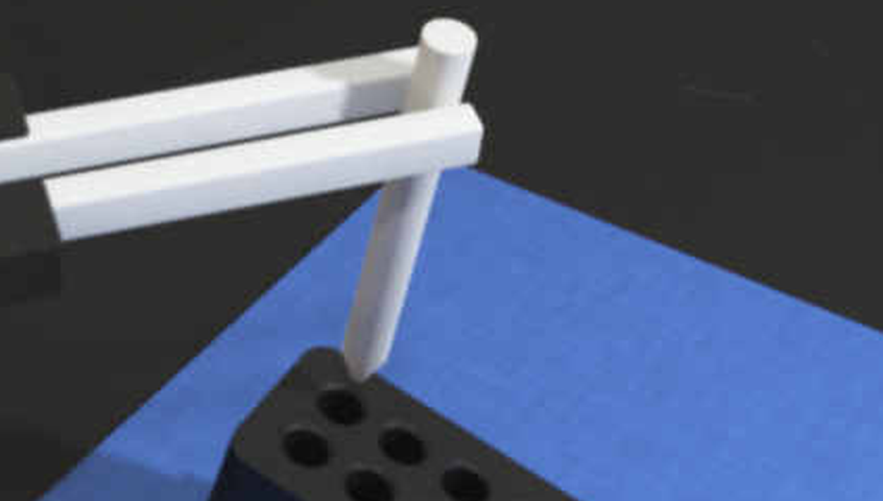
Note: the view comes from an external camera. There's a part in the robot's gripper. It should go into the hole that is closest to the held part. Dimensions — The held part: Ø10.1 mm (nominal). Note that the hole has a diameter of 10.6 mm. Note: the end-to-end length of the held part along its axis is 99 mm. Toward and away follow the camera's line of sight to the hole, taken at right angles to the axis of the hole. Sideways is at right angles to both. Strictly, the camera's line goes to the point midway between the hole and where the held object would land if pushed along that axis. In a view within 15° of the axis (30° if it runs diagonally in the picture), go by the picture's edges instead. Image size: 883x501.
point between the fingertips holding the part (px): (457, 102)
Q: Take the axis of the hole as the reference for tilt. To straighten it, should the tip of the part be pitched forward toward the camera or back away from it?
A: The tip should be pitched forward toward the camera.
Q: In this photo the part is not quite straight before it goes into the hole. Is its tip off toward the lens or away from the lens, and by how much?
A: Away from the lens, 4°
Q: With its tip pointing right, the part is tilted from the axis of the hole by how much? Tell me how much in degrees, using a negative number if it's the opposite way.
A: 5
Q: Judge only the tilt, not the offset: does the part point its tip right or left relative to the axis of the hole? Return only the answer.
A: right
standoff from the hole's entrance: 9.0 mm
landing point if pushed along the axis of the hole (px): (346, 404)
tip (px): (357, 378)
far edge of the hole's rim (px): (348, 388)
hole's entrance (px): (342, 404)
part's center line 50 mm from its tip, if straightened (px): (425, 218)
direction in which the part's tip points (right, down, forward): [-0.09, 0.72, 0.69]
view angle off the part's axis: 42 degrees
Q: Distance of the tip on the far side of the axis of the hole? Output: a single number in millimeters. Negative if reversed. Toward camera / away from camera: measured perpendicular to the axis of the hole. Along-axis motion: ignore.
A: 0.6
